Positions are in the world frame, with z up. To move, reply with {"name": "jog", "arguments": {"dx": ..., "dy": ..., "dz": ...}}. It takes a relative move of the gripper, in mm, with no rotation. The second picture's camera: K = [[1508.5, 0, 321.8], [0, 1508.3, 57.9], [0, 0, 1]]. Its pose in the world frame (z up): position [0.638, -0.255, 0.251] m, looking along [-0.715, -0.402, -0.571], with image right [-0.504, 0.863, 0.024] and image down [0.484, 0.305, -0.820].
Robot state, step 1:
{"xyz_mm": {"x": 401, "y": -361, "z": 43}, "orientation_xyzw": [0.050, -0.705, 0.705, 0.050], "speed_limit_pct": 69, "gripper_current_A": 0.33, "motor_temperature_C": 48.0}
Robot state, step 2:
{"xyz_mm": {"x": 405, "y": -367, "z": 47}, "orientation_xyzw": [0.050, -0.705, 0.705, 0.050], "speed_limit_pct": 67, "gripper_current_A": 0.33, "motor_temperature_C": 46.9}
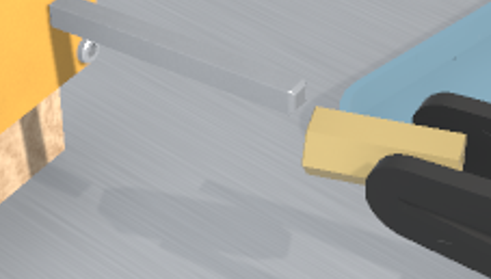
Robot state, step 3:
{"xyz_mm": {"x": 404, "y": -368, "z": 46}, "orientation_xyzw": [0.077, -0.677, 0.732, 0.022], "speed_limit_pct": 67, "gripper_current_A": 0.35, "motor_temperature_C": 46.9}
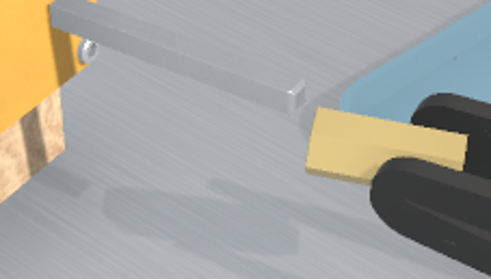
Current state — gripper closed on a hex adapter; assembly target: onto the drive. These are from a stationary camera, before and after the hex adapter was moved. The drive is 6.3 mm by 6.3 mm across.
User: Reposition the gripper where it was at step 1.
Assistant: {"name": "jog", "arguments": {"dx": -3, "dy": 7, "dz": -3}}
